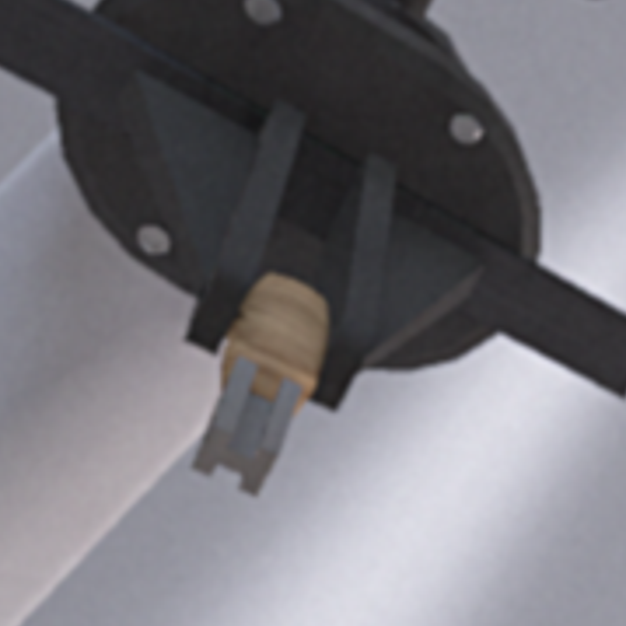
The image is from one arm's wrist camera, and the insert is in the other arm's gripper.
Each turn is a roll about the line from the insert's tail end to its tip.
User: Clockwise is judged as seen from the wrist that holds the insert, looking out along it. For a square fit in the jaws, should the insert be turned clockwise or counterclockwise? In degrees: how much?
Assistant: 0°
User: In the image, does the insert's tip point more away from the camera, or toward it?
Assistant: toward
